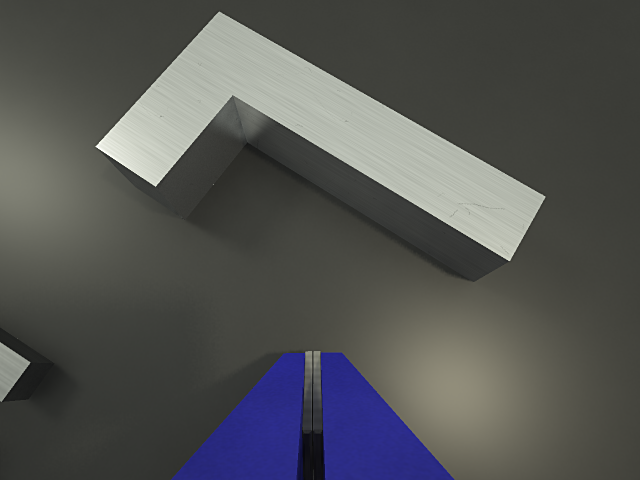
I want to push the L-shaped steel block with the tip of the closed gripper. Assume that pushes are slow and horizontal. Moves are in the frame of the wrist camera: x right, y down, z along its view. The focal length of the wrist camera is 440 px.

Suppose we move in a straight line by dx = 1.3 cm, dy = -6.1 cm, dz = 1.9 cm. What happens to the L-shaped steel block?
It slides, and turns counterclockwise by about 25° (seen from above).

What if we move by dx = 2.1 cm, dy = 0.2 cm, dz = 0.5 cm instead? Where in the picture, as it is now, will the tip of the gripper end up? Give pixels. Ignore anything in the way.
(394, 379)
